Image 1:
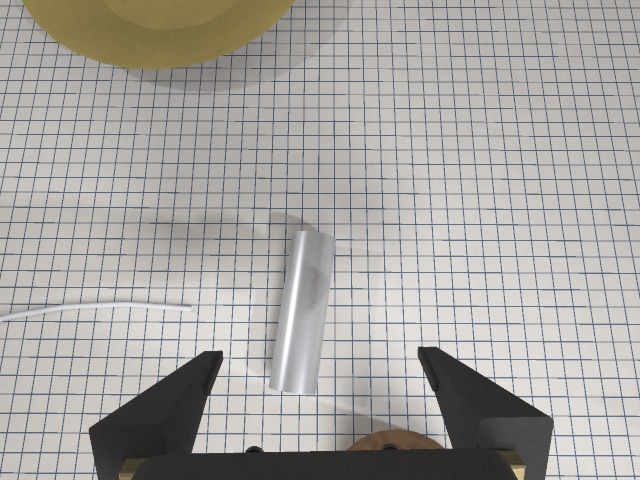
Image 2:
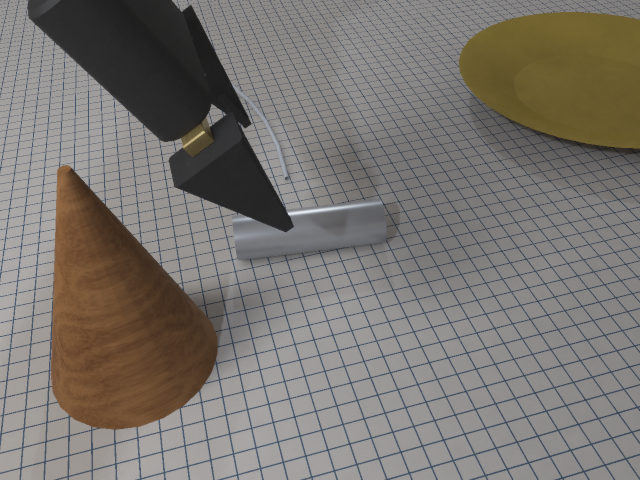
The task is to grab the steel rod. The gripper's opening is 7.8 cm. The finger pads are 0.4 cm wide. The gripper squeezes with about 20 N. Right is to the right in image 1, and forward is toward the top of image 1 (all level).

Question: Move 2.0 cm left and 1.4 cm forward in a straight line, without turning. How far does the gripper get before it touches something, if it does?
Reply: All the way
